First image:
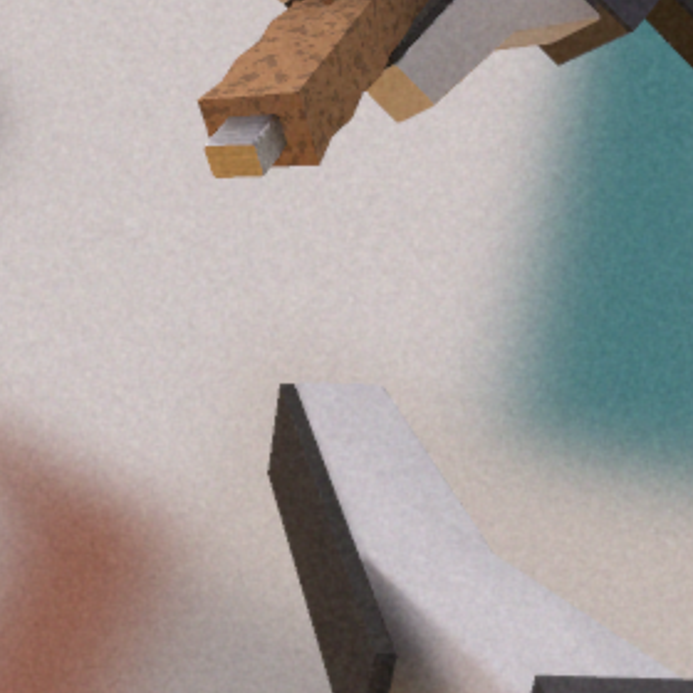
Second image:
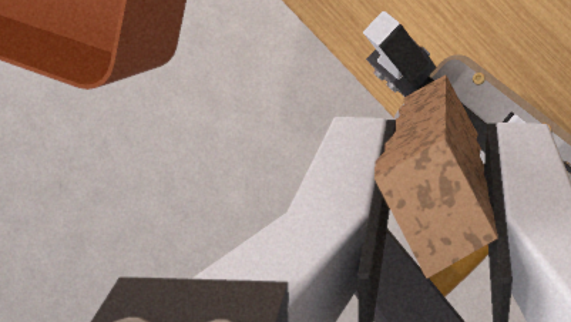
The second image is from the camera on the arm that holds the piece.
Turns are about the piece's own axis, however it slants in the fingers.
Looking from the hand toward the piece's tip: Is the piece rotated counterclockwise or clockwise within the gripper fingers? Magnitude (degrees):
counterclockwise, 31°
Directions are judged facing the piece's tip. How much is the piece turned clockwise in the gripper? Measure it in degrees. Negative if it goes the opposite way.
31
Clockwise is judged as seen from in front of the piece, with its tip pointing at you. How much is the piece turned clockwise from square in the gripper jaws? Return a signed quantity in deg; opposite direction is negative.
31
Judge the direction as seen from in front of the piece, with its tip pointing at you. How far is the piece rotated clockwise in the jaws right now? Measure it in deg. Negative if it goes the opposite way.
31
